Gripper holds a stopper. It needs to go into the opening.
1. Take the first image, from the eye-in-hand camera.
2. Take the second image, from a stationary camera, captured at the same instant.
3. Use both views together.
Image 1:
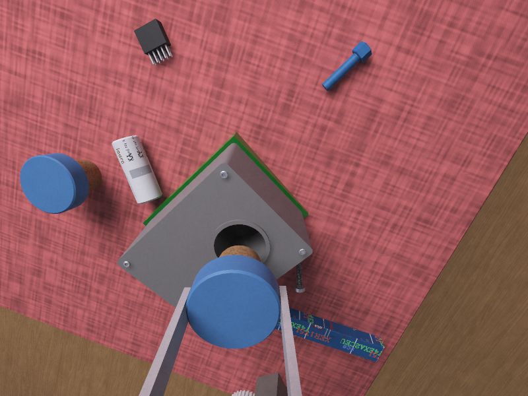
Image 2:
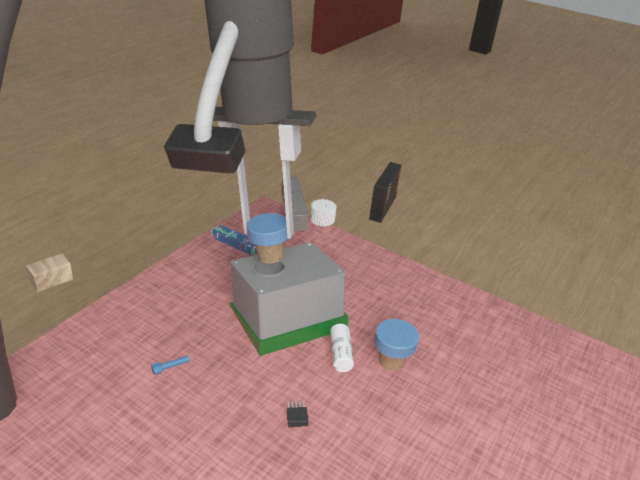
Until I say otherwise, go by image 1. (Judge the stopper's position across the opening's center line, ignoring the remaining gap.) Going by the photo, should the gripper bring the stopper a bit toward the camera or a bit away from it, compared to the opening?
A bit toward the camera, 6 mm.

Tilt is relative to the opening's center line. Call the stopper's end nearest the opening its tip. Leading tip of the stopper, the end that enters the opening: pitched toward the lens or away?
Away
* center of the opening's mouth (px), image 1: (240, 247)
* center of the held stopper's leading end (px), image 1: (239, 264)
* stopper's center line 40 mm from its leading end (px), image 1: (233, 311)
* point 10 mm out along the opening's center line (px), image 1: (238, 256)
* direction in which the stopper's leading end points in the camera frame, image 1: [-0.01, -0.30, 0.95]
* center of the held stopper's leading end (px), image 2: (270, 256)
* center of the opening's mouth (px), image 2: (269, 267)
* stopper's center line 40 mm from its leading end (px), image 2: (267, 223)
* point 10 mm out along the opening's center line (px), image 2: (269, 258)
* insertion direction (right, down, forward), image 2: [0.00, 0.90, 0.45]
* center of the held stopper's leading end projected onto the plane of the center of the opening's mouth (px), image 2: (271, 264)
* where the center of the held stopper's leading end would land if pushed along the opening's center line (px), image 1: (240, 256)
